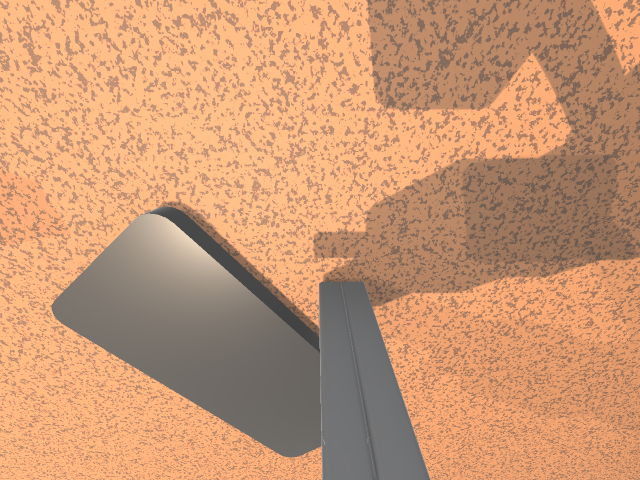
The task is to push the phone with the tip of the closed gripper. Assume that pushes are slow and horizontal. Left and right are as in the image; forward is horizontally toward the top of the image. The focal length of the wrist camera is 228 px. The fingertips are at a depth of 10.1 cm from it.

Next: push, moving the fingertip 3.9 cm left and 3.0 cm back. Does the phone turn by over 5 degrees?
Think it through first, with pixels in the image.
The push goes from (340, 302) to (259, 352).
In the image, it goes mostly left.
The center of mass is at (244, 362).
The push's line passes through the center of mass.
Pushing left, through the center of mass, slides it with almost no turn.
Answer: No.

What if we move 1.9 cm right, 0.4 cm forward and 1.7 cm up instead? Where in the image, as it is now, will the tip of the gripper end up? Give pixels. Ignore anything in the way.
(397, 324)

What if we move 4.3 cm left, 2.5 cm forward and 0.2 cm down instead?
(235, 250)

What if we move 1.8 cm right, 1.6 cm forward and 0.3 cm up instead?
(389, 274)
